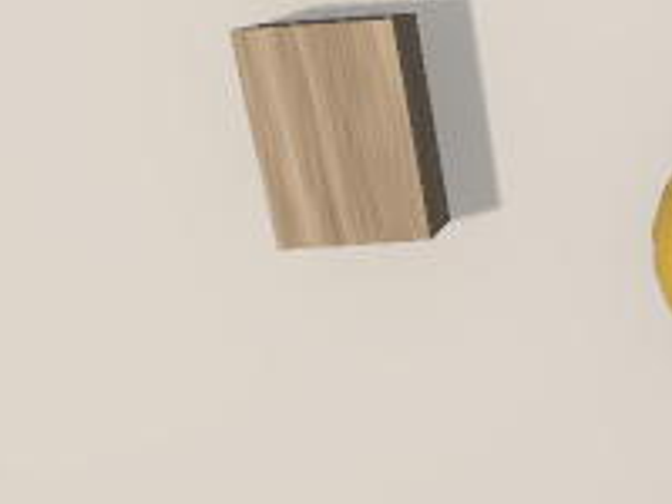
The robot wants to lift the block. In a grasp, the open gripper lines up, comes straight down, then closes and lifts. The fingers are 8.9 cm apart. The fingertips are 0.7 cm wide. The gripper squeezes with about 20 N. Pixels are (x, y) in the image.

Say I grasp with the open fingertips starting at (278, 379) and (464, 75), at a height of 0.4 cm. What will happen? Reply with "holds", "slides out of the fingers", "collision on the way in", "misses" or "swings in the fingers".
slides out of the fingers
